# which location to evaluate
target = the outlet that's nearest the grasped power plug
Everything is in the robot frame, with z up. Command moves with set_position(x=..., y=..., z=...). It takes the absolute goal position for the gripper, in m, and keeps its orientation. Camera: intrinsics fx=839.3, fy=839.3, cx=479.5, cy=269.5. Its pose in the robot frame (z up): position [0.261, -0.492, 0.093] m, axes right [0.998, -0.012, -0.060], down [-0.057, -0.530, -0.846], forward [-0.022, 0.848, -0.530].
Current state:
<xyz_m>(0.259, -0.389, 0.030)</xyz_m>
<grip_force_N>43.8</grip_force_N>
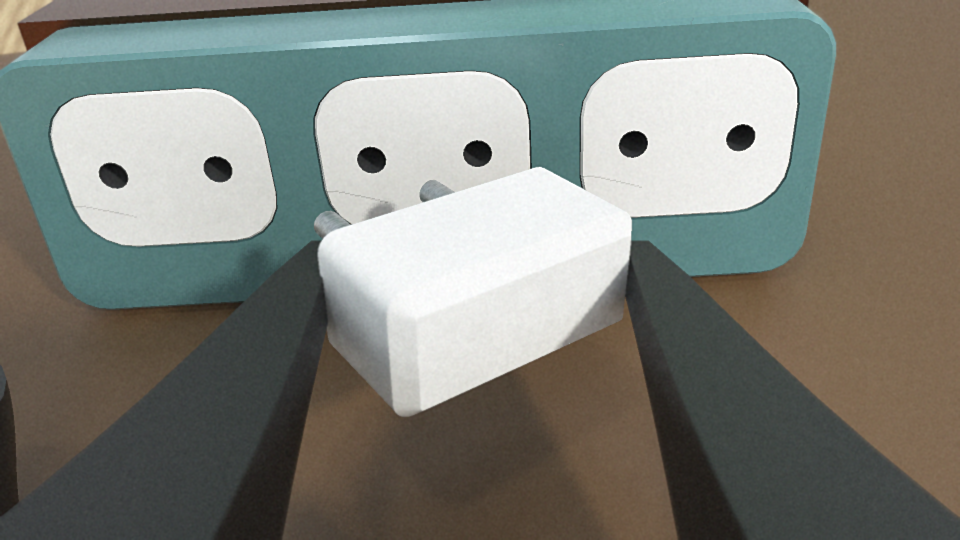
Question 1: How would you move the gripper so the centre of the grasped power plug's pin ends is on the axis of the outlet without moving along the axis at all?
set_position(x=0.266, y=-0.389, z=0.030)
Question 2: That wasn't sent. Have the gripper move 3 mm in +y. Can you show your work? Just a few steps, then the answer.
Now at (0.259, -0.389, 0.030)
Move by (0.000, 0.003, 0.000)
x: 0.259 + 0.000 = 0.259
y: -0.389 + 0.003 = -0.386
z: 0.030 + 0.000 = 0.030
Answer: set_position(x=0.259, y=-0.386, z=0.030)
